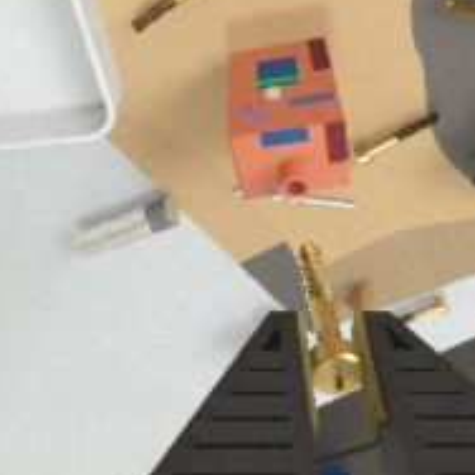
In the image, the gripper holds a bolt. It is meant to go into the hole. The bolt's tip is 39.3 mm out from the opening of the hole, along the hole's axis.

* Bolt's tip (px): [309, 251]
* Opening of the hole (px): [295, 188]
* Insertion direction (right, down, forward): [0.00, -0.62, 0.79]
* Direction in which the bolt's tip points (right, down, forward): [-0.01, -0.39, 0.92]
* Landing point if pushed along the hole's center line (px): [295, 143]
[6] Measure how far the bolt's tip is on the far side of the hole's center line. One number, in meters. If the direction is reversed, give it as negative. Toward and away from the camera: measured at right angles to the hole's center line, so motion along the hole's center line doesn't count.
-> -0.0181
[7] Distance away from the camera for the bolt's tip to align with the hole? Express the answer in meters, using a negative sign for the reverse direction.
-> 0.0181
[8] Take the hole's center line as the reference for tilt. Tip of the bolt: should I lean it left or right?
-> Right.
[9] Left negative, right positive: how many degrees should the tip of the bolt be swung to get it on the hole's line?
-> 3°
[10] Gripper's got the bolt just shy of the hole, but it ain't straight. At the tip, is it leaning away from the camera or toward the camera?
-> Away
